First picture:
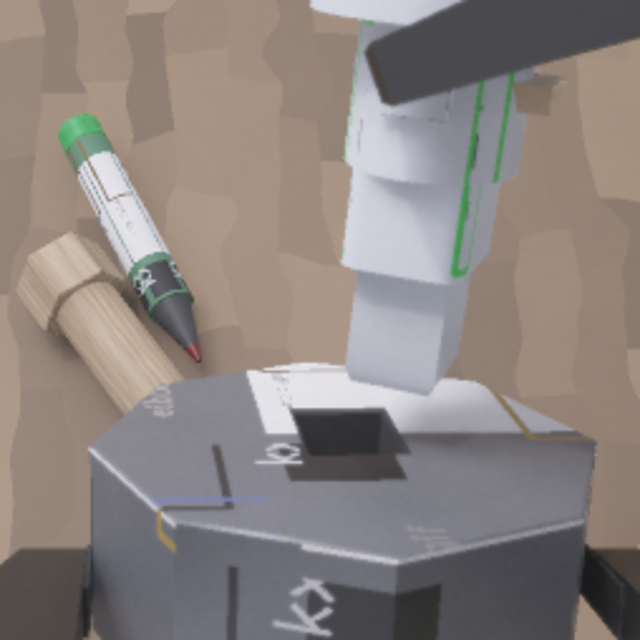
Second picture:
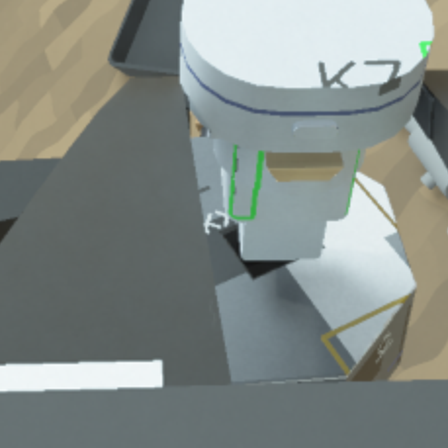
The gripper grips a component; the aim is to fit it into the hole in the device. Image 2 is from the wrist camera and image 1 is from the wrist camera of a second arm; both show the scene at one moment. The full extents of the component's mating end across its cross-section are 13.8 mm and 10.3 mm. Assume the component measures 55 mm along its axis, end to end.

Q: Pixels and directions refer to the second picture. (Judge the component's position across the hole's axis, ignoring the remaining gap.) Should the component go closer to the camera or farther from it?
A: Farther

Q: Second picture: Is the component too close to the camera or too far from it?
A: Too close

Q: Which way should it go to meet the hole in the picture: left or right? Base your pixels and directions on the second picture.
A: Left

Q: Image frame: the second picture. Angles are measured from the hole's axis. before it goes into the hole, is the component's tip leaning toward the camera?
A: no

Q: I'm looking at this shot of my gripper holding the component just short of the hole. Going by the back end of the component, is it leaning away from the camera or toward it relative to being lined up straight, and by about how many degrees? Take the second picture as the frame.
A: Toward the camera, 3.7°

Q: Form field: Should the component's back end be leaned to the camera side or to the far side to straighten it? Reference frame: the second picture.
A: The back end should be leaned 3.7° to the far side.

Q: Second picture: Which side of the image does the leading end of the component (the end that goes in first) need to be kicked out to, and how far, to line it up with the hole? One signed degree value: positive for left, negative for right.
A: -1.6°

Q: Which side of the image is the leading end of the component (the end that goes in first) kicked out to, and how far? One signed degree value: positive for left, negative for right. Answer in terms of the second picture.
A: 1.6°

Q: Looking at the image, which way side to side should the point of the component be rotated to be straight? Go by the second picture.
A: Right

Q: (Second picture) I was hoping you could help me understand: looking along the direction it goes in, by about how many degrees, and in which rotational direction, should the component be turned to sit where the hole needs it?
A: 25.4° counterclockwise

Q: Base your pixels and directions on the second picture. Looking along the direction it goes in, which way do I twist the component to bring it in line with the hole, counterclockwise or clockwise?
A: Twist it 25.4° counterclockwise.
